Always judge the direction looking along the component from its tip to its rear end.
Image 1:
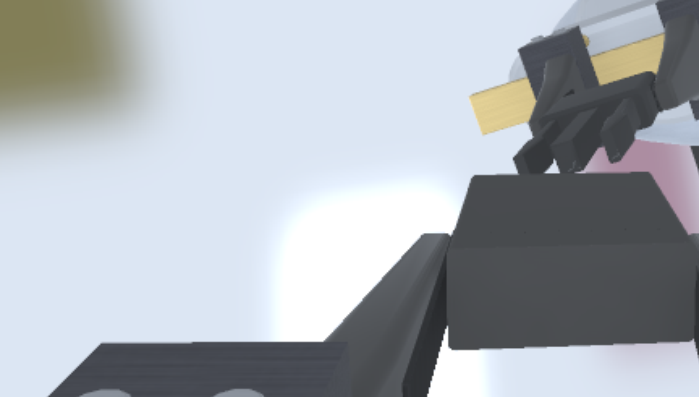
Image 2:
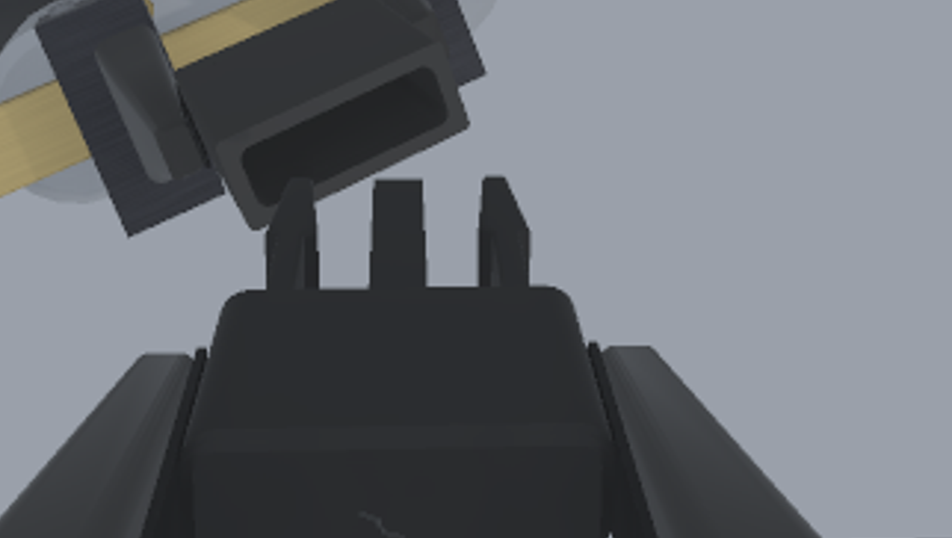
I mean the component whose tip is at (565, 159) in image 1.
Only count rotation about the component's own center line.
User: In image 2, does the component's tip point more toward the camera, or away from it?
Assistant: away

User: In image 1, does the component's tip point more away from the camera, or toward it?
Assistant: toward
